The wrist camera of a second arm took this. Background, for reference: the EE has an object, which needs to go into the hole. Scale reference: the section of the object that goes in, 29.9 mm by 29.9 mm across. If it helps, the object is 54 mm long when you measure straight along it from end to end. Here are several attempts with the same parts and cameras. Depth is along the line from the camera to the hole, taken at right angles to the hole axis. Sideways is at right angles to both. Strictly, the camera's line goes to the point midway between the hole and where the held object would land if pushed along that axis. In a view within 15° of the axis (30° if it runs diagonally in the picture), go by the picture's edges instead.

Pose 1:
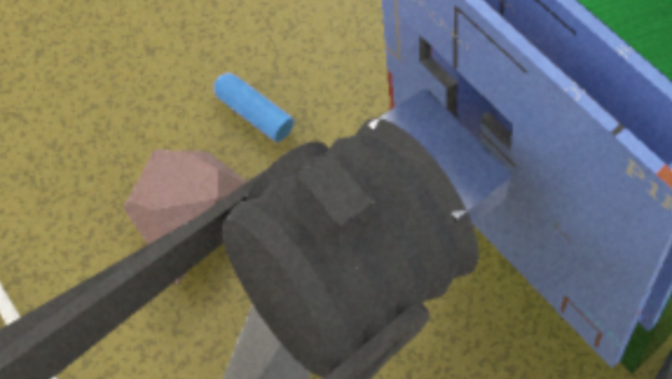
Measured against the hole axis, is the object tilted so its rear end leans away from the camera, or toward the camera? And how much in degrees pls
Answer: 8 deg toward
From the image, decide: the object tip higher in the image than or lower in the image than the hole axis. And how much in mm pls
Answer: 9.5 mm lower
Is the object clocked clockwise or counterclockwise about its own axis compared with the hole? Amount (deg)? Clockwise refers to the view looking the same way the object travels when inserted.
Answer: 0 deg
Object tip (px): (461, 164)
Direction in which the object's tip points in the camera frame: [0.73, -0.44, 0.52]

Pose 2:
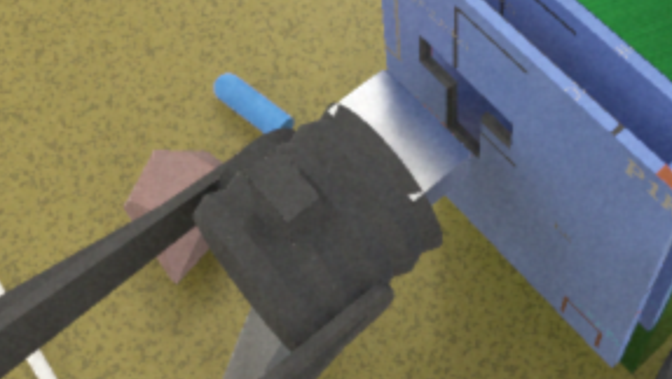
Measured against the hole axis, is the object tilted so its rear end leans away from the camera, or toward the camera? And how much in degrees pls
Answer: 0 deg
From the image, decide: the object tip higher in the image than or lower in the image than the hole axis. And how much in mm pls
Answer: 0.0 mm
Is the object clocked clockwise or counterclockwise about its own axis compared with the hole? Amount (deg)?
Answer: 0 deg
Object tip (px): (429, 139)
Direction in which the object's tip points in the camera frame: [0.74, -0.54, 0.41]

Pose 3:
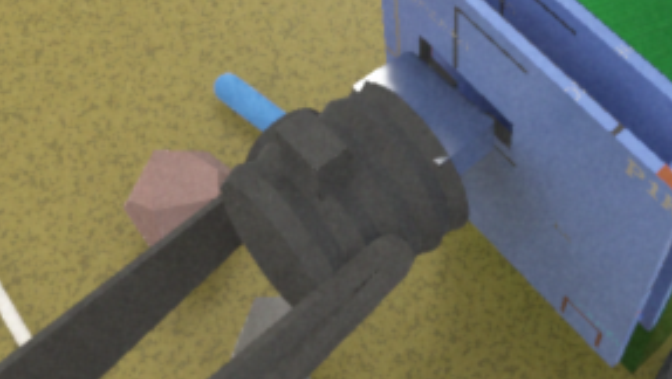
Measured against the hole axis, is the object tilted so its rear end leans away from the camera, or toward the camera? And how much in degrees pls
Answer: 4 deg toward
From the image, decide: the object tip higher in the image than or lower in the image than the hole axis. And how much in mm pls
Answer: 0.3 mm lower
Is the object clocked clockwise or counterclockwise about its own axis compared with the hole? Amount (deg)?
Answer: 7 deg counterclockwise
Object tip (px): (453, 121)
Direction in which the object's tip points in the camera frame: [0.73, -0.49, 0.48]

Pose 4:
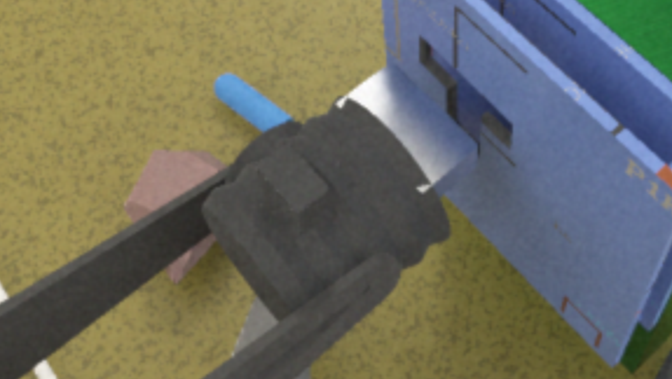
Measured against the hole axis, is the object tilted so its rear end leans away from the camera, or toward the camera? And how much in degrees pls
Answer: 0 deg
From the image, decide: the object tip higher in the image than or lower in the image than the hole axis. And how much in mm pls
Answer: 0.3 mm higher
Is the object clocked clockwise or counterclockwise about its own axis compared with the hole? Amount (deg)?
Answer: 0 deg
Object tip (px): (436, 132)
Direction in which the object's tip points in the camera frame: [0.73, -0.54, 0.41]
